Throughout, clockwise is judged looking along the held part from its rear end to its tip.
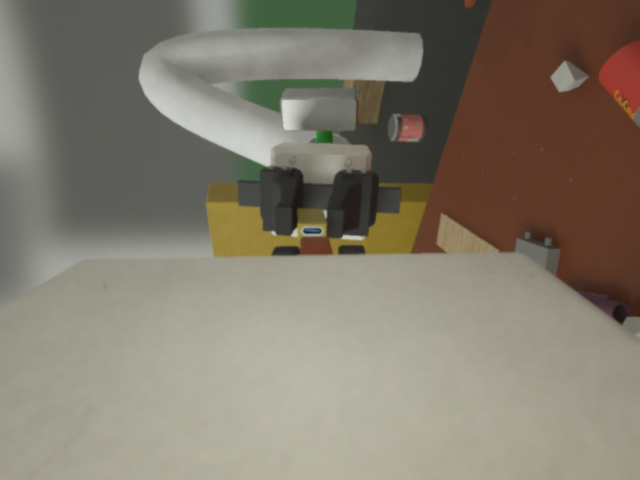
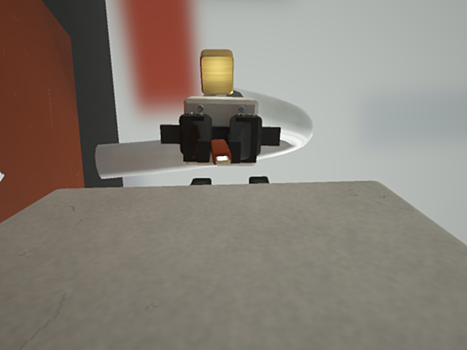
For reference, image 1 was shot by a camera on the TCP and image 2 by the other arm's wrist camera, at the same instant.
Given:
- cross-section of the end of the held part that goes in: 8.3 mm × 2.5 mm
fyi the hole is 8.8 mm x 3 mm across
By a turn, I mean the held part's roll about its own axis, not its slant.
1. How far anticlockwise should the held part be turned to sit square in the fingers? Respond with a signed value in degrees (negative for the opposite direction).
4
